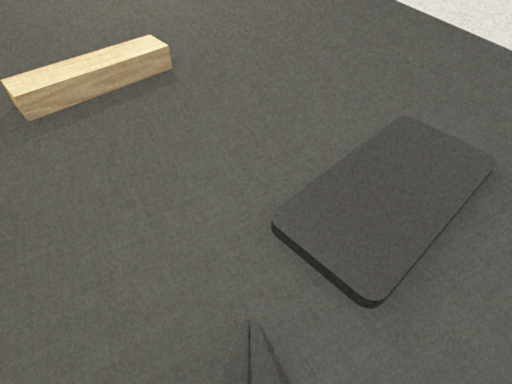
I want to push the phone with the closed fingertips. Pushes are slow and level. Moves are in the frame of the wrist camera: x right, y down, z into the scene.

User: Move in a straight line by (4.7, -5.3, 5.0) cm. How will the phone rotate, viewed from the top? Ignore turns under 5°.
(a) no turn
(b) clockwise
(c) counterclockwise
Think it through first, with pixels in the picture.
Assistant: The push goes from (249, 323) to (323, 209).
In the picture, it goes mostly up.
The center of mass is at (391, 190).
The push's line passes left of the center of mass.
Pushing up, left of the center of mass, turns it clockwise.
Answer: b

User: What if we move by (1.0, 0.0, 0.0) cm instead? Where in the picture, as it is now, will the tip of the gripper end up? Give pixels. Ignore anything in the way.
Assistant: (269, 323)
